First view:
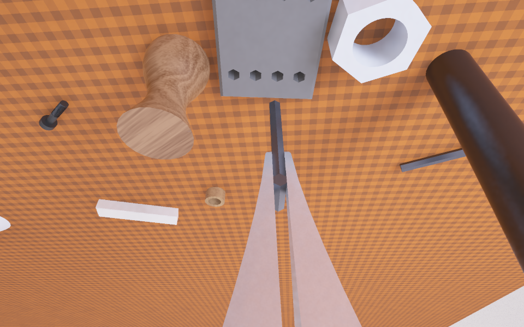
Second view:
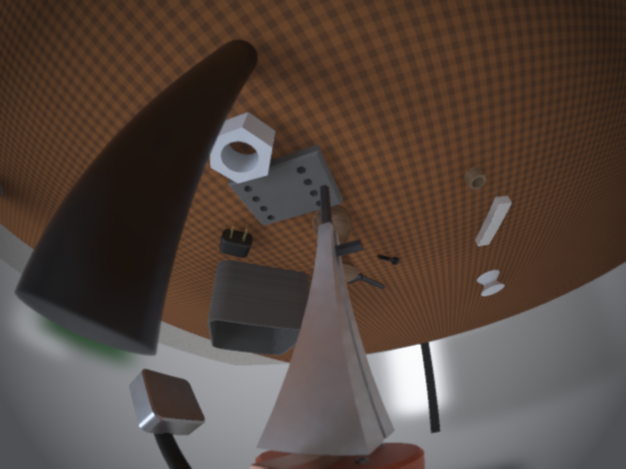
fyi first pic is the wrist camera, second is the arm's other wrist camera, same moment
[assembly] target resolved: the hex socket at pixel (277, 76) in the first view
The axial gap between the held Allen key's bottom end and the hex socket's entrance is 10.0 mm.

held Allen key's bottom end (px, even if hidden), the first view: (274, 104)
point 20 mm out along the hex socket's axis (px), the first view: (278, 99)
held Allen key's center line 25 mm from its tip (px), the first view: (276, 136)
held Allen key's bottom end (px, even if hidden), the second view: (324, 187)
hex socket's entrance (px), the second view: (308, 182)
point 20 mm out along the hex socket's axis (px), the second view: (308, 201)
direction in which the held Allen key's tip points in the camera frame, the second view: [-0.02, -0.78, 0.62]
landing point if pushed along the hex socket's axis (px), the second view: (323, 178)
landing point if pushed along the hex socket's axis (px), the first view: (274, 93)
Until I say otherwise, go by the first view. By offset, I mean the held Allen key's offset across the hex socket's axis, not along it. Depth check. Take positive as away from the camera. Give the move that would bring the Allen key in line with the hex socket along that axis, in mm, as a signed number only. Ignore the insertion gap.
-11.5
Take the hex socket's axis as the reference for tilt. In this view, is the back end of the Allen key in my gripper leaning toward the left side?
No
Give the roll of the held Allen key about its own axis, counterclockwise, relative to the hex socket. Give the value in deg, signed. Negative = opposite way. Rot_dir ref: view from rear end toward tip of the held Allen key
2
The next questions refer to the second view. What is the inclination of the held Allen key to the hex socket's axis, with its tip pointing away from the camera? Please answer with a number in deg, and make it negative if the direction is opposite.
2
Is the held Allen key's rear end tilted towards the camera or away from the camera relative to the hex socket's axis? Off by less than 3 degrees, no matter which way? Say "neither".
neither
